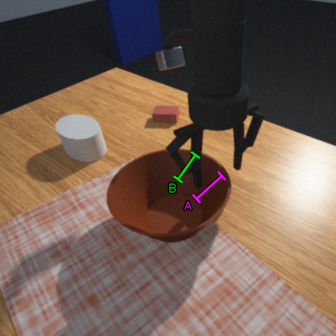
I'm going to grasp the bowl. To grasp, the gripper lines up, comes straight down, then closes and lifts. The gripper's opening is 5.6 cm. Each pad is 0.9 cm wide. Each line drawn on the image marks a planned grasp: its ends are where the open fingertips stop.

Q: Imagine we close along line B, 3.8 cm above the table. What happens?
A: It swings in the fingers, since they grip too far from its center of mass.
